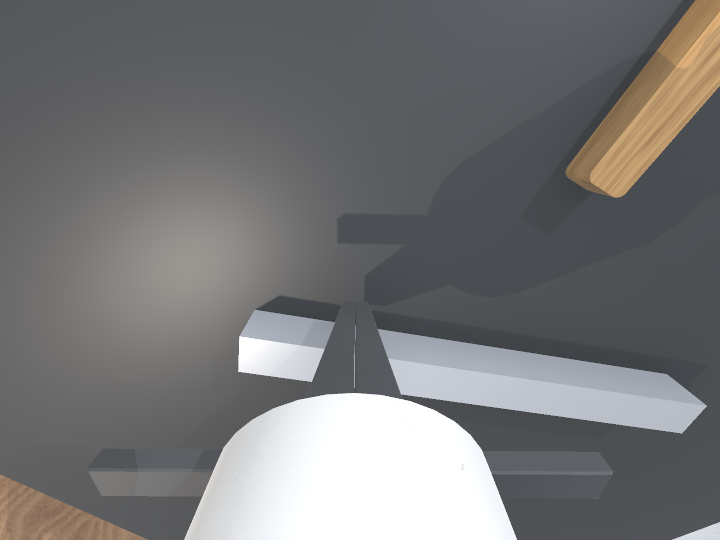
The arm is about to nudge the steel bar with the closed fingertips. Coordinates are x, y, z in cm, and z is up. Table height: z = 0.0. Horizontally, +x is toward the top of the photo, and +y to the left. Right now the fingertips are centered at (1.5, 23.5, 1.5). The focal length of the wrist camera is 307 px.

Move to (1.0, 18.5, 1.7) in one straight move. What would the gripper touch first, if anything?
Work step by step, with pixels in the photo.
Path of the gripper's tip: (355, 316) to (458, 326)
Height above the table: 1.5 cm to 1.7 cm
Nothing is in the way.
Answer: Nothing

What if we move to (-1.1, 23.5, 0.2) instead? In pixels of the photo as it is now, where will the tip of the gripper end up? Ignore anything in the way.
(355, 343)
